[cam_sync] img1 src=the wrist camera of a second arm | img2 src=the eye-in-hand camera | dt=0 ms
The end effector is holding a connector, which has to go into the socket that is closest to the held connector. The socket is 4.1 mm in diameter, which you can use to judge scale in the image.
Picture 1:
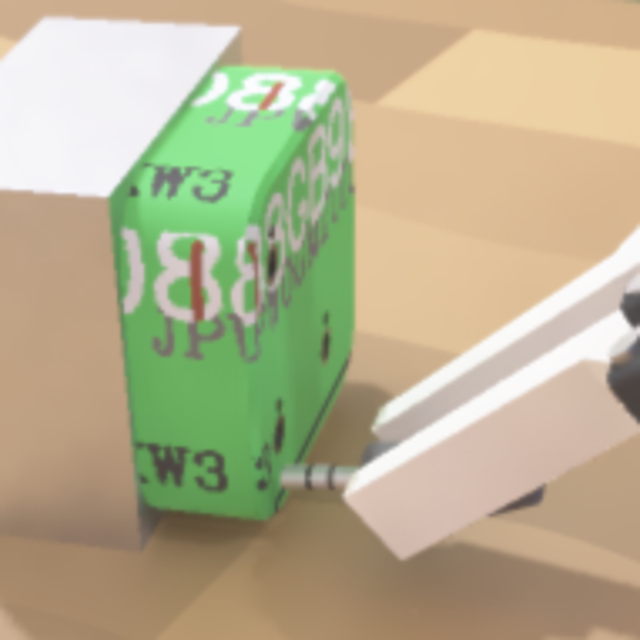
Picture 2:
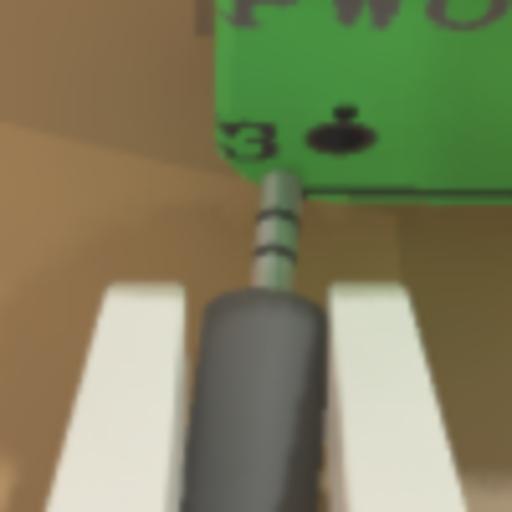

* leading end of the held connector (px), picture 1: [282, 477]
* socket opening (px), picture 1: [279, 434]
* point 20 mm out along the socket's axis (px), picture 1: [413, 449]
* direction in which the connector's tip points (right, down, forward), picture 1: [-0.89, -0.06, 0.45]
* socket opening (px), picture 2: [340, 138]
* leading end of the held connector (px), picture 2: [282, 179]
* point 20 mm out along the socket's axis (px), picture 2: [345, 371]
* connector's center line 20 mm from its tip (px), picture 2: [260, 389]
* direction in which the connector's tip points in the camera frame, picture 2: [0.10, -0.85, 0.52]
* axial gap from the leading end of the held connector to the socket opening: 1.7 mm
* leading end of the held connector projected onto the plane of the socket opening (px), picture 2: [282, 161]
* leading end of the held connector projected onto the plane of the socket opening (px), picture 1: [271, 476]
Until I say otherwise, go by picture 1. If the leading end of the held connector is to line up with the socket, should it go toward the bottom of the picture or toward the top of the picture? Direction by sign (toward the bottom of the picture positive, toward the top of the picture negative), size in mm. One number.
-6.1
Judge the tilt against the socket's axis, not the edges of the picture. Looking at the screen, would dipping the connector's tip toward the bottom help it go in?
No
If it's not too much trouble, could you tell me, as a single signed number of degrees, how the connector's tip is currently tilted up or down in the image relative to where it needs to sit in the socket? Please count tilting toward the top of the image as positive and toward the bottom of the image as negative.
-5°
